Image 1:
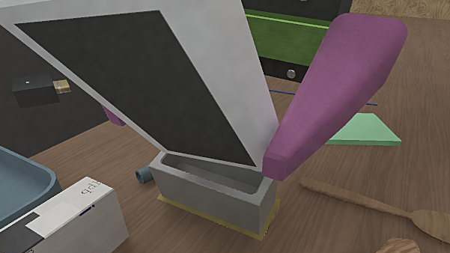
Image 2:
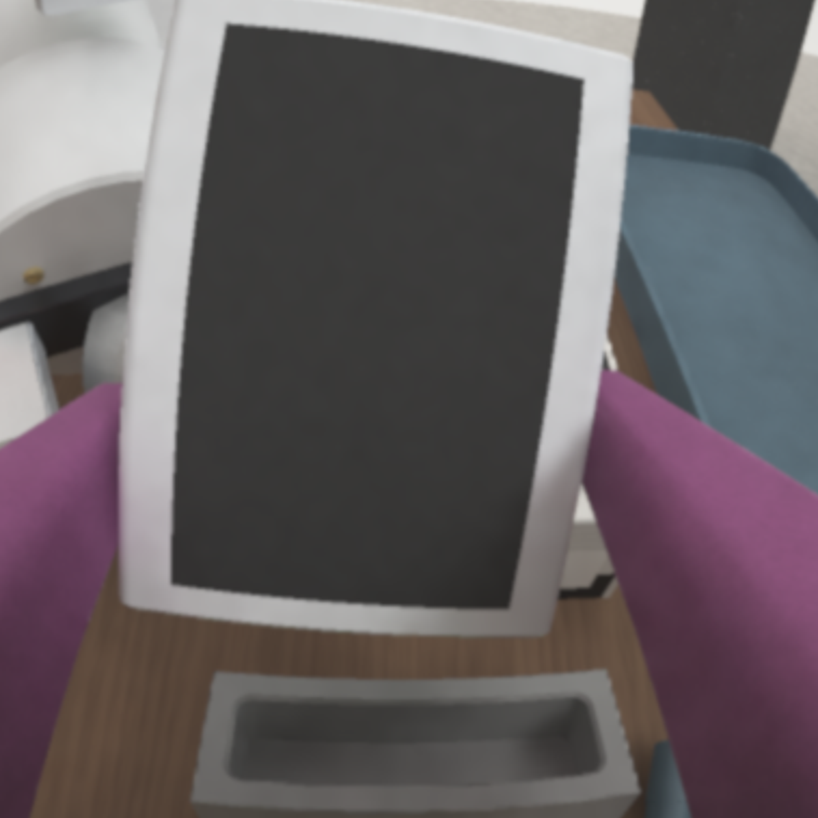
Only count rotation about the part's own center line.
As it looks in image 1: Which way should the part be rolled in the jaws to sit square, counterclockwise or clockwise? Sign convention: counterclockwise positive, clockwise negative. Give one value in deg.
-6
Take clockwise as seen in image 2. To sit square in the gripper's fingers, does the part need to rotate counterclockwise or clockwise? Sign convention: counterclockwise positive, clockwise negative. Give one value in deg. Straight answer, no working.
-6
